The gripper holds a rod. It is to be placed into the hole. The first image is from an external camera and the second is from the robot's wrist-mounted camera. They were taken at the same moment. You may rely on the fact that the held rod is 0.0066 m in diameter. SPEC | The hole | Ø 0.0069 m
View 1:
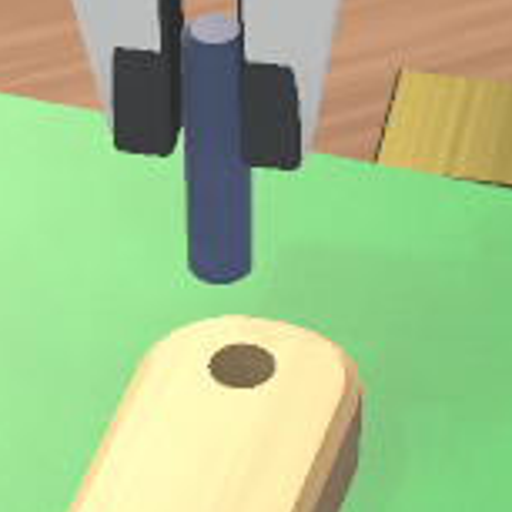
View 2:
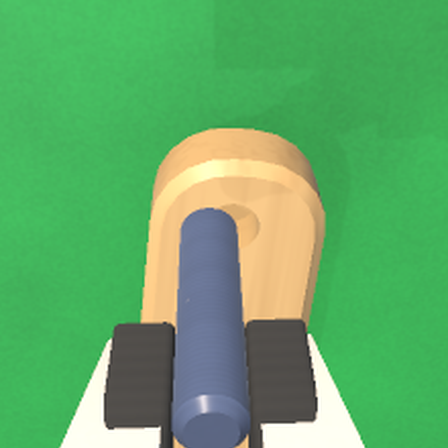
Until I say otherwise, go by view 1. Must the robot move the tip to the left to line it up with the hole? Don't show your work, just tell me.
no
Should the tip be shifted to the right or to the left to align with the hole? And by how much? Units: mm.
right, 2.0 mm
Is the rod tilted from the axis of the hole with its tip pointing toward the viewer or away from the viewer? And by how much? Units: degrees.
0°
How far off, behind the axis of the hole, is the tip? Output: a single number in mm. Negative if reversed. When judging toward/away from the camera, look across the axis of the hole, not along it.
+5.6
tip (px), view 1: [220, 269]
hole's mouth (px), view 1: [242, 365]
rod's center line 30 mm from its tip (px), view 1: [214, 30]
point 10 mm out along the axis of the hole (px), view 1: [241, 290]
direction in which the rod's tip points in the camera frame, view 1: [-0.01, 0.71, 0.71]
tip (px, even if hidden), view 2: [208, 227]
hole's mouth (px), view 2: [232, 227]
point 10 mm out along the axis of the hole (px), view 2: [235, 274]
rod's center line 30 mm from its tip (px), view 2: [211, 430]
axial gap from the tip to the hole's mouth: 7.9 mm
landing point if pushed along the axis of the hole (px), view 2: [208, 192]
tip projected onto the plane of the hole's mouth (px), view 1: [221, 329]
